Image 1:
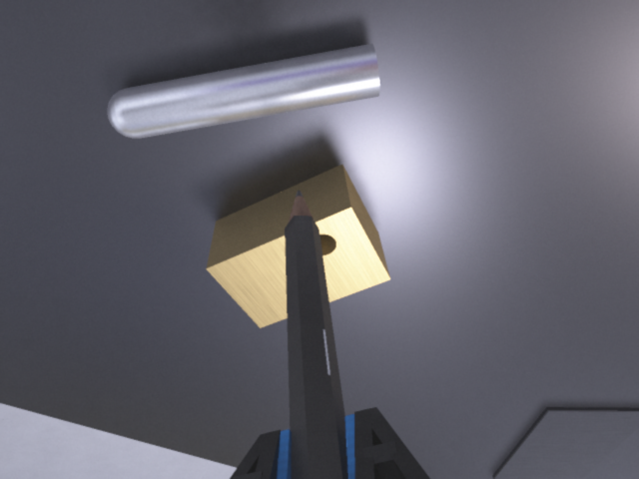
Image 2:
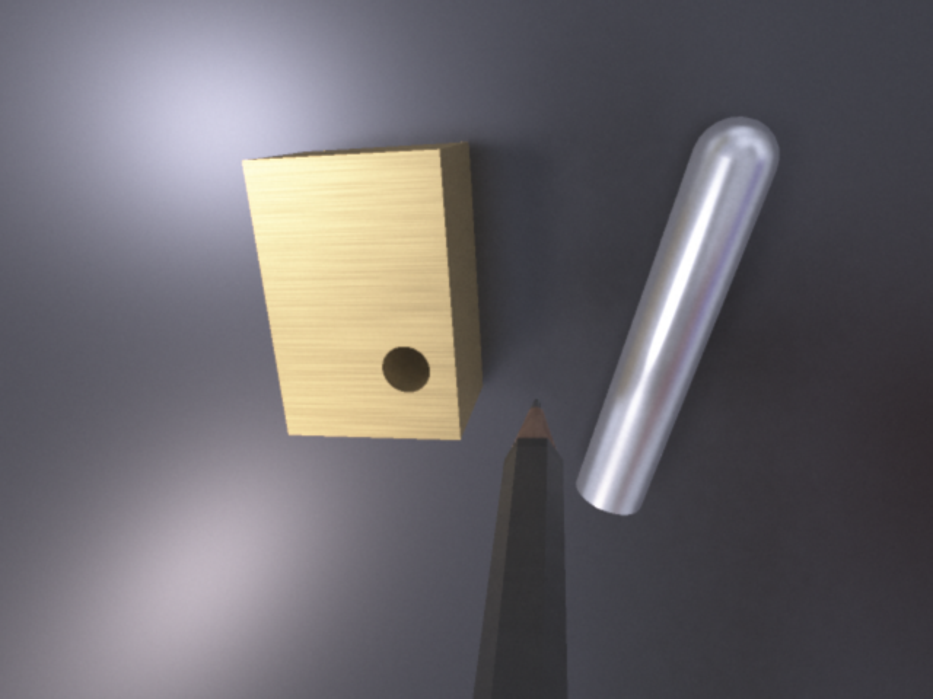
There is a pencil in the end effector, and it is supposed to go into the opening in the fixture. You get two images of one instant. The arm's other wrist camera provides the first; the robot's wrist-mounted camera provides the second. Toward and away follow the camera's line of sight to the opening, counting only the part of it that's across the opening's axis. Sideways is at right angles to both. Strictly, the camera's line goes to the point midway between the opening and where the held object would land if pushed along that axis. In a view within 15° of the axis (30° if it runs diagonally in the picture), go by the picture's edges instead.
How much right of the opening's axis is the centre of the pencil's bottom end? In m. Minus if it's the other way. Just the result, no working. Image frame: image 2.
0.0272
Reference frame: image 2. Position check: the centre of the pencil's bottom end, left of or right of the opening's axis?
Right
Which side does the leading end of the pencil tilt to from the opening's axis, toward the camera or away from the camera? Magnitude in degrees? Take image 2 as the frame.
Toward, 1°
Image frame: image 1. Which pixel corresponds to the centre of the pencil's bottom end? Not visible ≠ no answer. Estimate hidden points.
[298, 191]
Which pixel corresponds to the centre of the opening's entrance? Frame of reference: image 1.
[322, 245]
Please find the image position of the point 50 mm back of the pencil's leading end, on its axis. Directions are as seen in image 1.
[307, 294]
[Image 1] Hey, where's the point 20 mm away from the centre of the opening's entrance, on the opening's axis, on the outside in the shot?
[326, 282]
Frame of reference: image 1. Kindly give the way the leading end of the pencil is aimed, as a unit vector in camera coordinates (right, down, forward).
[-0.08, -0.57, 0.82]
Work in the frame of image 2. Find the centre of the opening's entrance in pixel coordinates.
[406, 369]
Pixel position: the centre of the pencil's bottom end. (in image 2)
[536, 400]
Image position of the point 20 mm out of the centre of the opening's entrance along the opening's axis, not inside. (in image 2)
[376, 409]
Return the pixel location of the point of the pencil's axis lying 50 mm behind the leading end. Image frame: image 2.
[526, 575]
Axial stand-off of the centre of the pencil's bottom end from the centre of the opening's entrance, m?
0.0047 m
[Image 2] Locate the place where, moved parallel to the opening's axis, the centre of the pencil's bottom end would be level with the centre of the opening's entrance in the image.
[538, 391]
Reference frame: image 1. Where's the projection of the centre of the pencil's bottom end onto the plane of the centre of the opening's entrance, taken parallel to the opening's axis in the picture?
[298, 183]
